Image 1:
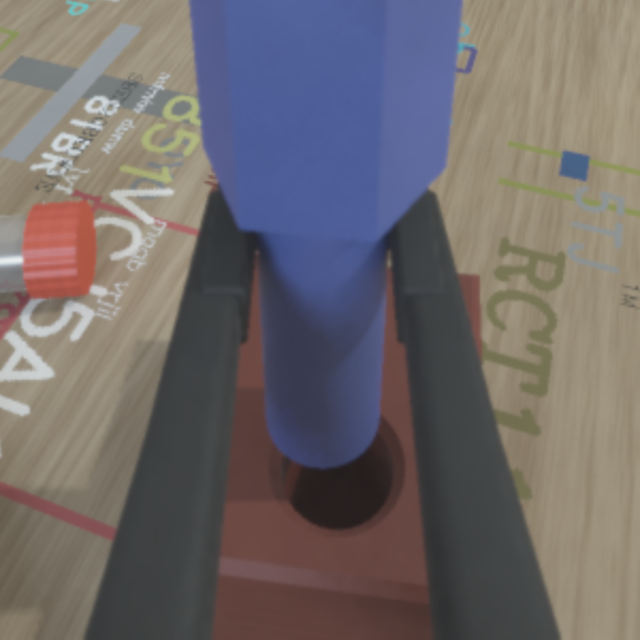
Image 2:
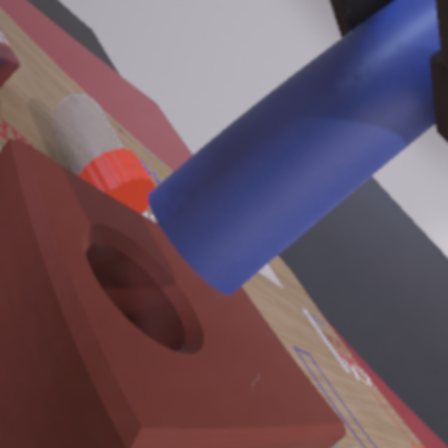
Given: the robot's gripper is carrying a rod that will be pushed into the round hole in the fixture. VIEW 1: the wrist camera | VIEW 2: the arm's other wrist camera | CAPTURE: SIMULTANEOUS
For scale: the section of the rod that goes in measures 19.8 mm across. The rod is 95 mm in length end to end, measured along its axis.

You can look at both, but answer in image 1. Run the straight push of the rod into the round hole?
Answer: Not yet. Tilt the rod's top 4 degrees toward the camera, pivoting on its tip. Shift the rod 2.4 mm right and 4.6 mm toward the camera. Then guide it straight in.
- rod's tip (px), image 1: [322, 412]
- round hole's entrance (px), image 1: [337, 463]
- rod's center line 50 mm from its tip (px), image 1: [322, 199]
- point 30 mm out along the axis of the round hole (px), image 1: [336, 365]
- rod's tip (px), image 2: [190, 243]
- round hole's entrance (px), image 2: [145, 287]
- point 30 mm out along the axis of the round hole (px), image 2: [292, 147]
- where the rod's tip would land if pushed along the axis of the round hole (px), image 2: [154, 279]
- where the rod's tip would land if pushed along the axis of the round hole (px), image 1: [323, 437]
